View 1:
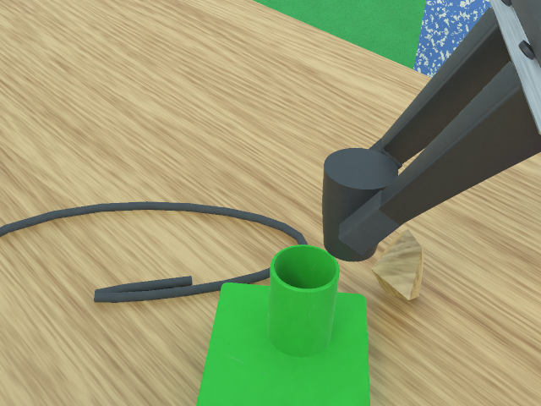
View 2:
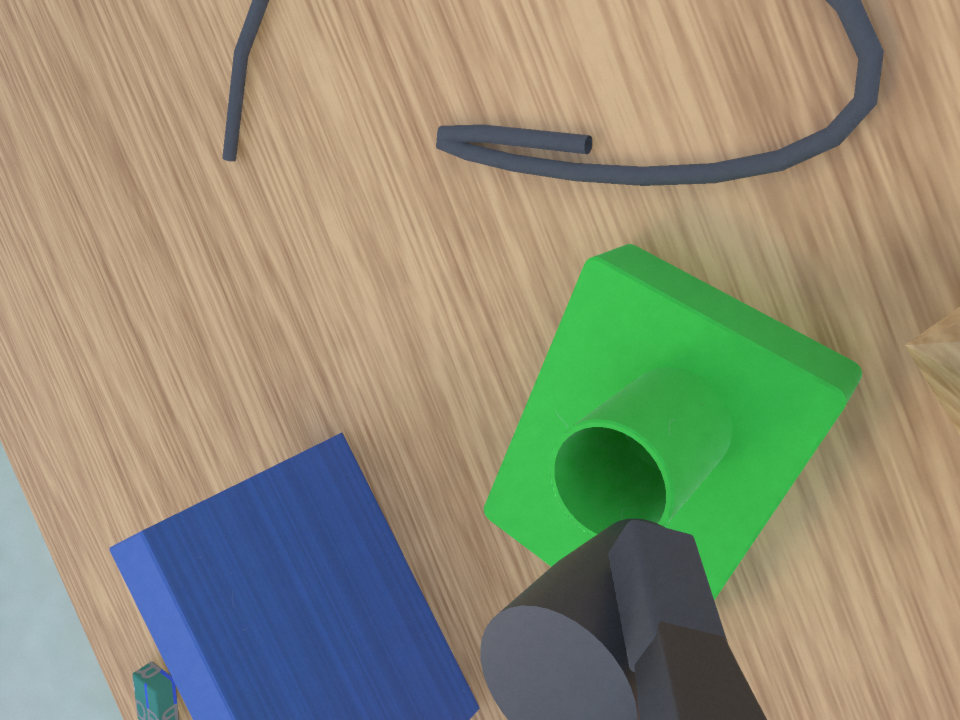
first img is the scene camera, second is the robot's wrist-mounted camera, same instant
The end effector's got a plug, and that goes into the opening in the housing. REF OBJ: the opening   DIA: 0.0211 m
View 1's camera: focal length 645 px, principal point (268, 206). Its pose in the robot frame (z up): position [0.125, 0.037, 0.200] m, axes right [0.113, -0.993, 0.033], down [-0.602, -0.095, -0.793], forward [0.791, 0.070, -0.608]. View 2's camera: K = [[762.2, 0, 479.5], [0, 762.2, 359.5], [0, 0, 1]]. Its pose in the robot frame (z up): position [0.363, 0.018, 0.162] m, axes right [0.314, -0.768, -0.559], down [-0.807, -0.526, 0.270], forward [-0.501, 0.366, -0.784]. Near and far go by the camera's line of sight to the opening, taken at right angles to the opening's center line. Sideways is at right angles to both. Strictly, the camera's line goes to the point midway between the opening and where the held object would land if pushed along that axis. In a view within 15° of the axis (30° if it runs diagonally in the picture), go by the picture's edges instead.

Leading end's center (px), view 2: (646, 569)
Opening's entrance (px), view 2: (607, 484)
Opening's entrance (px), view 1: (305, 266)
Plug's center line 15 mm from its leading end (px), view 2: (605, 622)
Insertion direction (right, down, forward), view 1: [-0.03, 0.79, 0.61]
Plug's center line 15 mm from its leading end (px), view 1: (355, 207)
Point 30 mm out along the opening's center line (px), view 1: (311, 195)
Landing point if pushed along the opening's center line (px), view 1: (345, 271)
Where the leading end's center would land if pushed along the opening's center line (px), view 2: (675, 534)
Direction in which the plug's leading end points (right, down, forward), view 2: [0.56, -0.27, 0.78]
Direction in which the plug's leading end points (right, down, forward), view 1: [-0.03, 0.79, 0.61]
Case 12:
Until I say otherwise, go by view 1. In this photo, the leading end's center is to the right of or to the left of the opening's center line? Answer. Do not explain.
Right
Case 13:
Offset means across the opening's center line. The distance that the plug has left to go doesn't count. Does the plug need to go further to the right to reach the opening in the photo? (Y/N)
N
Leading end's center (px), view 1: (349, 244)
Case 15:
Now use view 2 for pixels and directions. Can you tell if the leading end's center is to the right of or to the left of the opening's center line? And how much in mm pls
14 mm right
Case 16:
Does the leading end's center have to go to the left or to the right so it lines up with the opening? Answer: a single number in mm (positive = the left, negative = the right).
14
